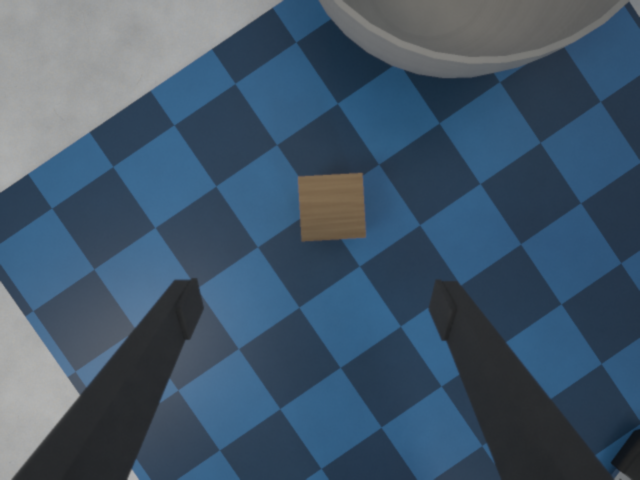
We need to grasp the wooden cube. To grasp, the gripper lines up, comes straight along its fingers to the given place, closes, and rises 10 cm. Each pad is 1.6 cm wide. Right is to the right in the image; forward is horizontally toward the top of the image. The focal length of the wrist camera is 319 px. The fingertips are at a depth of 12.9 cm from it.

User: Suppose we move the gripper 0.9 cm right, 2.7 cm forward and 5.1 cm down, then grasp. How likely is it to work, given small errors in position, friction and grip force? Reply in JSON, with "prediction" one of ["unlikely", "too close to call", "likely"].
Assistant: {"prediction": "too close to call"}

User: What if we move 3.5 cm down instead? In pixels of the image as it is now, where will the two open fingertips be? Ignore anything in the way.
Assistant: [226, 281] and [406, 282]

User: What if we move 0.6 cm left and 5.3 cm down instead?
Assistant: [224, 276] and [388, 277]
